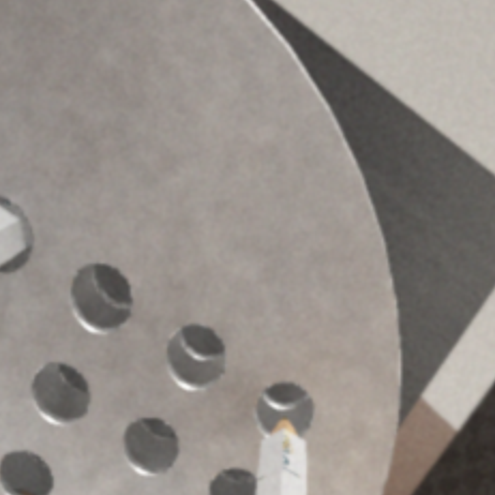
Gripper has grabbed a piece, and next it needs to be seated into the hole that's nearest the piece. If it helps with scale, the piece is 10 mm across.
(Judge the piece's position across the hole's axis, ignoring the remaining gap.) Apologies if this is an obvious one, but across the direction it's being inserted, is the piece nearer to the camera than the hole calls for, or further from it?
further
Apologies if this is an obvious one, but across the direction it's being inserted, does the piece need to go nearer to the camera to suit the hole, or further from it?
nearer
